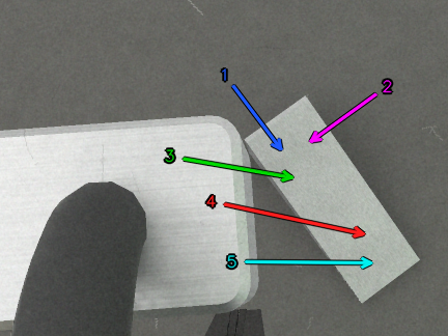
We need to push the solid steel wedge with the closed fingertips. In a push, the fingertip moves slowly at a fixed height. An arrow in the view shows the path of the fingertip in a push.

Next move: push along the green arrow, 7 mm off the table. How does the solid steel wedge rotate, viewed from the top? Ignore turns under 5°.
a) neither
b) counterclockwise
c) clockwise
c
